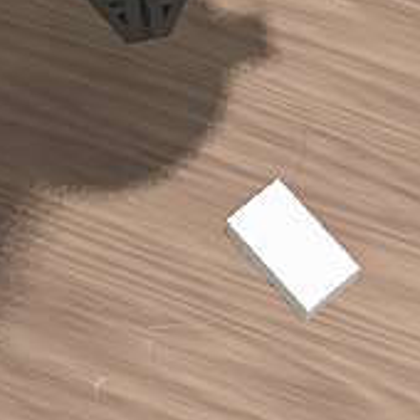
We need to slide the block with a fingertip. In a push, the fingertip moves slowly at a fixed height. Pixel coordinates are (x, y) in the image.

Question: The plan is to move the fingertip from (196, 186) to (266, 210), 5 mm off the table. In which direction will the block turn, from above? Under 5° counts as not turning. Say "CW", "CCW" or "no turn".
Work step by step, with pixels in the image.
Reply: In the image, it goes mostly right.
The center of mass is at (292, 250).
The push's line passes above the center of mass.
Pushing right, above the center of mass, turns it clockwise.
Answer: CW
